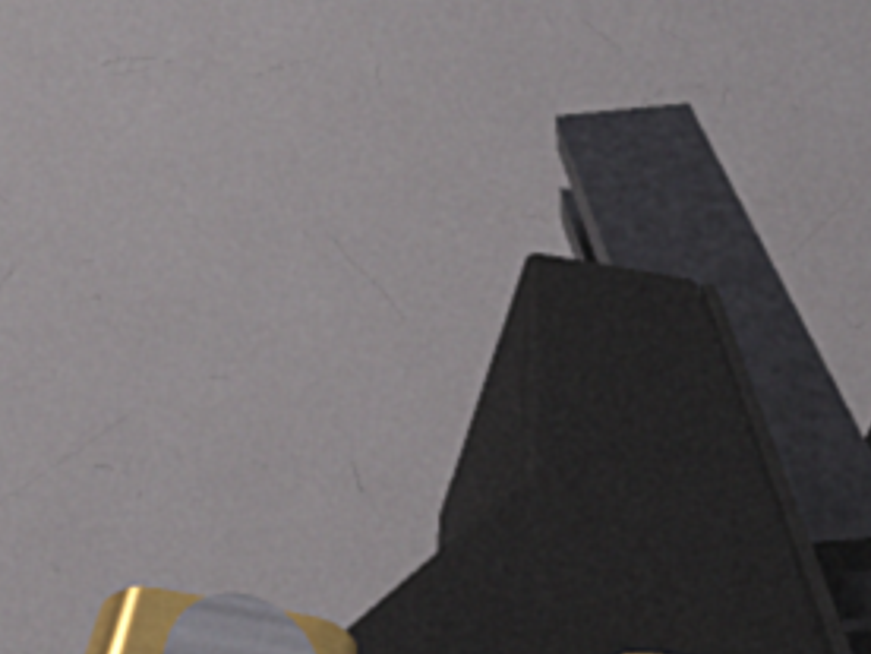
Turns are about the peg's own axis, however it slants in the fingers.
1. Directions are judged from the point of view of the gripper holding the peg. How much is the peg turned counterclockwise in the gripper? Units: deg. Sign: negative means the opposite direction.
17

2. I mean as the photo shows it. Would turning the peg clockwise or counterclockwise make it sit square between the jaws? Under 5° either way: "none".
clockwise

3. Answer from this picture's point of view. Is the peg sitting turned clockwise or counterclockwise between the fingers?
counterclockwise

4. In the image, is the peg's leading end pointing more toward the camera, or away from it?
away

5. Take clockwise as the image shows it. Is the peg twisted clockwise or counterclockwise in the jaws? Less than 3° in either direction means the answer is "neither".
counterclockwise
